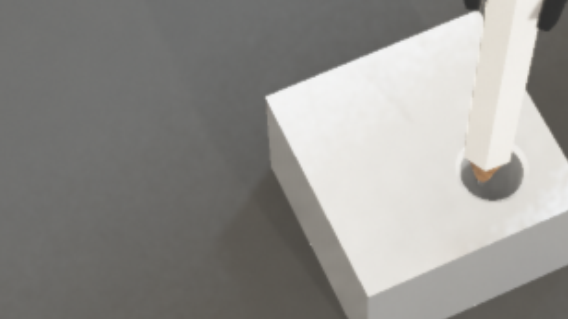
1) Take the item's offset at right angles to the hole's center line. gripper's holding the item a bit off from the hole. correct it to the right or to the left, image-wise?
to the right

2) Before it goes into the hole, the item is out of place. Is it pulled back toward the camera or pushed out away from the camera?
Pulled back

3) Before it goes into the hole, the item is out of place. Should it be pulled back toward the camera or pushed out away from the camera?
Pushed out

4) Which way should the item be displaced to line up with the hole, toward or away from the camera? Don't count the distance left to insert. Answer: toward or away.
away
